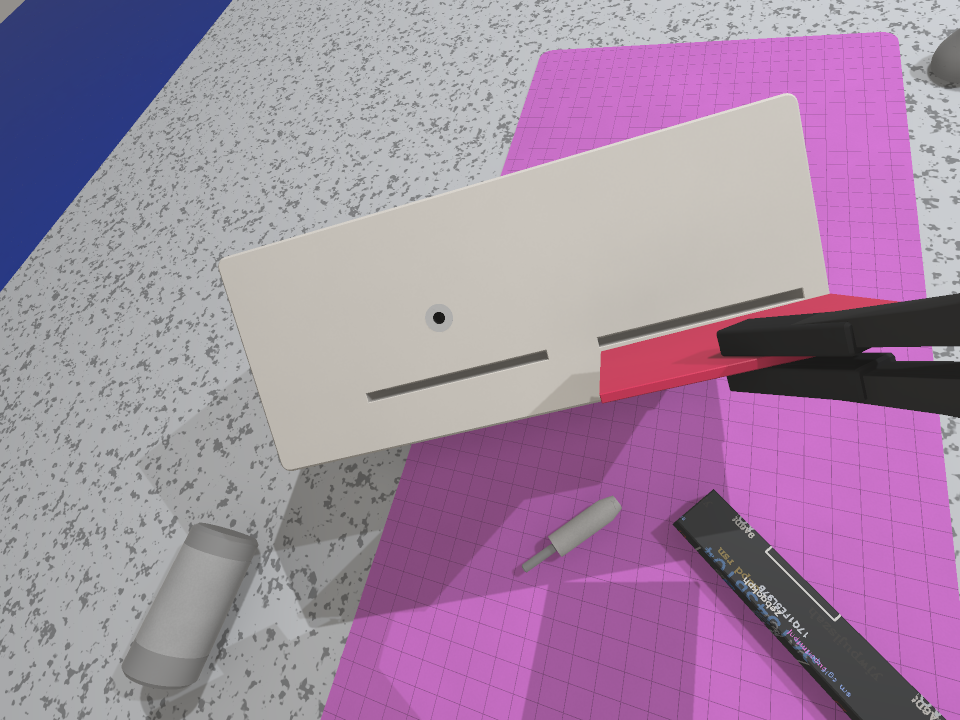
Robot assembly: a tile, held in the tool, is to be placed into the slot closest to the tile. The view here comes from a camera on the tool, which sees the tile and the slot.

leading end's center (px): [708, 327]
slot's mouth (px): [698, 318]
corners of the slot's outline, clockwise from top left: [597, 337], [802, 288], [804, 298], [599, 347]
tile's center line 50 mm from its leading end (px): [761, 358]
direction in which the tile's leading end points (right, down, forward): [0.25, -0.19, 0.95]
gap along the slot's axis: 12.9 mm
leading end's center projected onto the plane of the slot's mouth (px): [693, 324]
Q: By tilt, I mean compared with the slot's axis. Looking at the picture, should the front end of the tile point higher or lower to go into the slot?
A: lower
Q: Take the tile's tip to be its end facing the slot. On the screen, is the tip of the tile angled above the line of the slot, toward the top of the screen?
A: Yes
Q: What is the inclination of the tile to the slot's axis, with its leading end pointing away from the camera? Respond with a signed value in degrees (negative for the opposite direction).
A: 9
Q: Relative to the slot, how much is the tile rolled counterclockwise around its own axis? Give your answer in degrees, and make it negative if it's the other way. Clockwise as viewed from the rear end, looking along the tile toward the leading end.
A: 2
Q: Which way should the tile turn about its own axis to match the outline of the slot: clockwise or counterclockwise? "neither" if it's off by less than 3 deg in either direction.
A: neither
